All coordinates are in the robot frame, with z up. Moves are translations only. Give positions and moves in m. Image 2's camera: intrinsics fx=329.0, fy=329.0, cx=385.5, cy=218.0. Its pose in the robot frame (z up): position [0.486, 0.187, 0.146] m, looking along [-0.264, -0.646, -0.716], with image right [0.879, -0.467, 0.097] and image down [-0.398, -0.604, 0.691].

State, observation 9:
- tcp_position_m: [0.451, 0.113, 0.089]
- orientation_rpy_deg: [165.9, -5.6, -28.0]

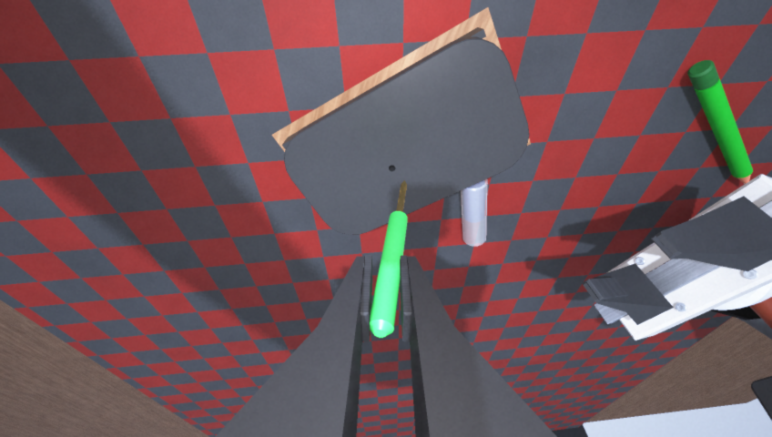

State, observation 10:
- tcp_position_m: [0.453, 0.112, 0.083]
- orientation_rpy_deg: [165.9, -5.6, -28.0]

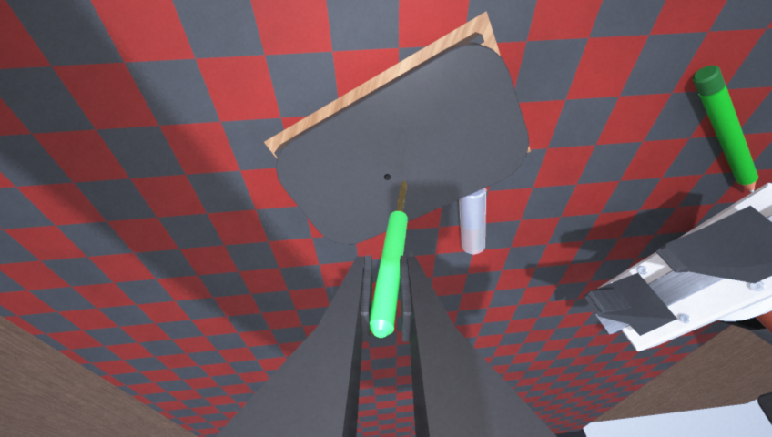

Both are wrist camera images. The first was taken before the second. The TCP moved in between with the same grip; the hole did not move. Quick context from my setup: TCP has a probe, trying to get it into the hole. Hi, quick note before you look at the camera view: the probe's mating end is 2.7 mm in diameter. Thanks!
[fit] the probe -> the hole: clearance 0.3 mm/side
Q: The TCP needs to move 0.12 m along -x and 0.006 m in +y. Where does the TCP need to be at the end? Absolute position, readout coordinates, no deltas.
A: [0.333, 0.118, 0.083]
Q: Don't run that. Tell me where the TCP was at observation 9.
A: [0.451, 0.113, 0.089]
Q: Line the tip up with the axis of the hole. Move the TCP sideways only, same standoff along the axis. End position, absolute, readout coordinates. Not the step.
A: [0.446, 0.116, 0.082]
